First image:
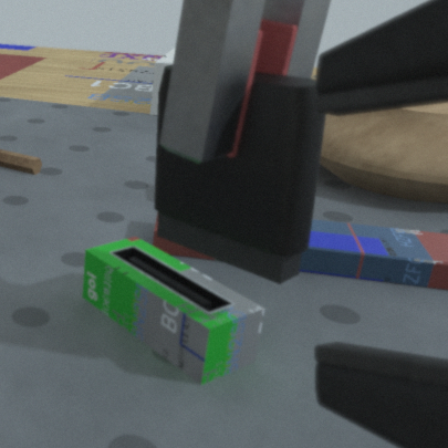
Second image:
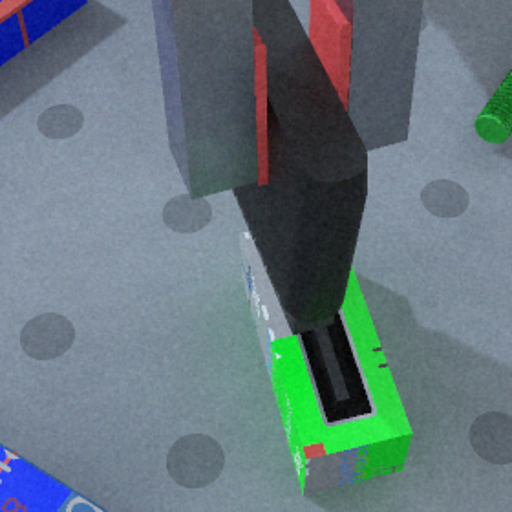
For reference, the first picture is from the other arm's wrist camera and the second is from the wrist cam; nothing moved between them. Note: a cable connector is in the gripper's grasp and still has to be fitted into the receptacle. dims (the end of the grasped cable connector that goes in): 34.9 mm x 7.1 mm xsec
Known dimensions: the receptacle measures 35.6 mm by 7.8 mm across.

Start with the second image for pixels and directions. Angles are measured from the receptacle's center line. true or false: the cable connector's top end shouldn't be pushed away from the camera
false

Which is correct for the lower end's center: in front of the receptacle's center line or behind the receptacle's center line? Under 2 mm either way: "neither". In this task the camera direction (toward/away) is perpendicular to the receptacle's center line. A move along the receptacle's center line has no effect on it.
Behind

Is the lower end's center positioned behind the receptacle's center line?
Yes

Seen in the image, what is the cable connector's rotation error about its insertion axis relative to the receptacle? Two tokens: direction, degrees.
anticlockwise 5.8

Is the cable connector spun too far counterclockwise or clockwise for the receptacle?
Counterclockwise

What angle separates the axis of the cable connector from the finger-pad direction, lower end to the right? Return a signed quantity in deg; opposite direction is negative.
-1.6

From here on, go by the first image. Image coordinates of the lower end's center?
(222, 254)

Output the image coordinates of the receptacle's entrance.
(167, 276)

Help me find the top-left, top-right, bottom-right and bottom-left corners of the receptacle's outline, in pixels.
(111, 252), (133, 246), (232, 303), (208, 312)

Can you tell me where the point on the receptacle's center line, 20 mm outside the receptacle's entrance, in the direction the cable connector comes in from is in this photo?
(176, 203)

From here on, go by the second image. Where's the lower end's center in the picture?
(276, 245)

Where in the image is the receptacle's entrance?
(320, 326)

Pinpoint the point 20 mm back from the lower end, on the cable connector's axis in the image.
(284, 176)

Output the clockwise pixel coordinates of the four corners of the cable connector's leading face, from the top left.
(224, 172), (261, 163), (333, 324), (292, 336)

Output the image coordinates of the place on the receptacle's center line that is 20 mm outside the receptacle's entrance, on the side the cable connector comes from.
(326, 263)

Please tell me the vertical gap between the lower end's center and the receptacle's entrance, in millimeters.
10.2

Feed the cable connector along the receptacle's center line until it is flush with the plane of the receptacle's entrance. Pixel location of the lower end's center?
(275, 277)

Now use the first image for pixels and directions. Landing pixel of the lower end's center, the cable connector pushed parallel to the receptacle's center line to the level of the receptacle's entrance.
(217, 291)
